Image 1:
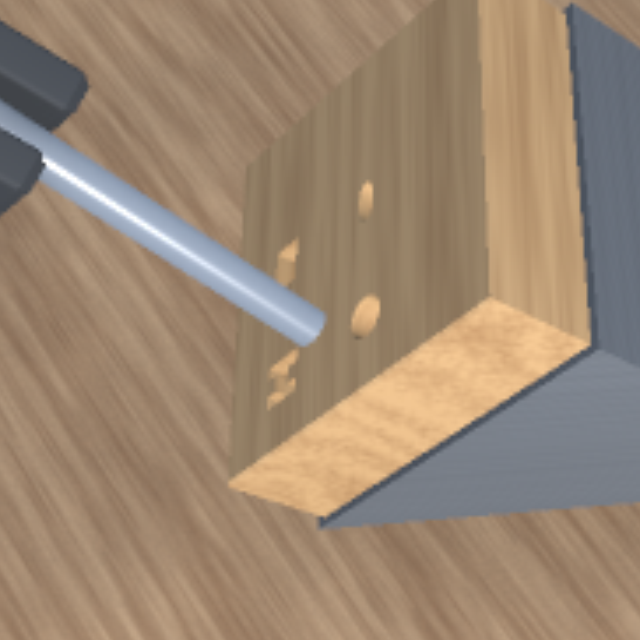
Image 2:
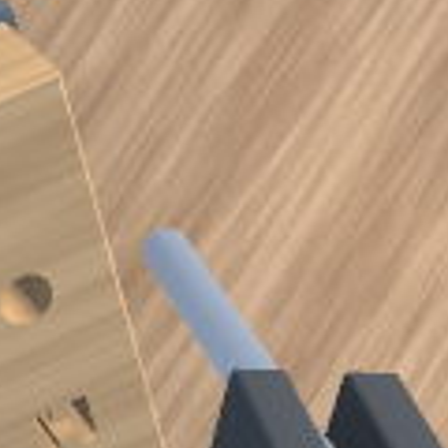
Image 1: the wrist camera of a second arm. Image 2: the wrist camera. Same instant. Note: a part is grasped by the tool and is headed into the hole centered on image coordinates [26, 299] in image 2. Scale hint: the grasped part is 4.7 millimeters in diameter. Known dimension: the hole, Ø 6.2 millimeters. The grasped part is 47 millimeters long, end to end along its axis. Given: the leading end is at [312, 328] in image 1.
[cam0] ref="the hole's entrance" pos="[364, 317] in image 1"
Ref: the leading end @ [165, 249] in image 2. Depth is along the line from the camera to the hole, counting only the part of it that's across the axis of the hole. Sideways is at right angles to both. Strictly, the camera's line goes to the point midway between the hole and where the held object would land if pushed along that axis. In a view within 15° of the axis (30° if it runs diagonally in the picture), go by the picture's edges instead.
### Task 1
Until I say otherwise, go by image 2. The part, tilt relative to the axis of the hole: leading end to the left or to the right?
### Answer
right
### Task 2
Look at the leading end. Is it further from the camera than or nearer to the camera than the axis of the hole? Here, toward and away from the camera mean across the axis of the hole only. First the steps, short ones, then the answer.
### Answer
Image 2: leading end at [165, 249], hole at [26, 299]
Image 1: leading end at [312, 328], hole at [364, 317]
Let g be the gap along the axis, d the offset away from image 2's camera, and s the offset to the right in image 2
s ≈ 14.5 mm
In image 2 it looks 4.9 mm out along the axis: 0.61 g + 0.79 d - 0.05 s = 4.9
In image 1 it looks 4.9 mm out along the axis: 0.88 g + 0.22 d - 0.42 s = 4.9
Solving: g = 13.3 mm, d = -3.1 mm
Answer: nearer
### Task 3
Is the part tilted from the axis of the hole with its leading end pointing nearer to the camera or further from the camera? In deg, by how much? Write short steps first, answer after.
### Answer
Leading end at [165, 249]
20 mm back along its center line: [231, 347]
If it were straight, that would be at [267, 348]
The difference has a component of 21.8 px nearer to the camera
At about 8.37 px/mm, that's 21.8 / 8.37 = 2.6 mm
Its back end leans asin(2.6 / 20) = 7° that way, so its leading end points further from the camera
Answer: 7° further
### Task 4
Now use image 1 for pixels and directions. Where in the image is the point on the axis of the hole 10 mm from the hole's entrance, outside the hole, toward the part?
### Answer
[297, 288]
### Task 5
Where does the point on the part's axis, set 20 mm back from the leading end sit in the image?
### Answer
[164, 233]
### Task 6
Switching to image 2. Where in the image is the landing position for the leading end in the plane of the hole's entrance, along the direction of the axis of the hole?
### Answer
[107, 193]
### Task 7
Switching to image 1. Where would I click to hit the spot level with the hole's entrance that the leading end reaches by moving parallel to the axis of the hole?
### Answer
[406, 367]
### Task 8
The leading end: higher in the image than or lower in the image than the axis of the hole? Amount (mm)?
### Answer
3.8 mm lower
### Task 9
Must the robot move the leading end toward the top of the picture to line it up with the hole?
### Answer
yes
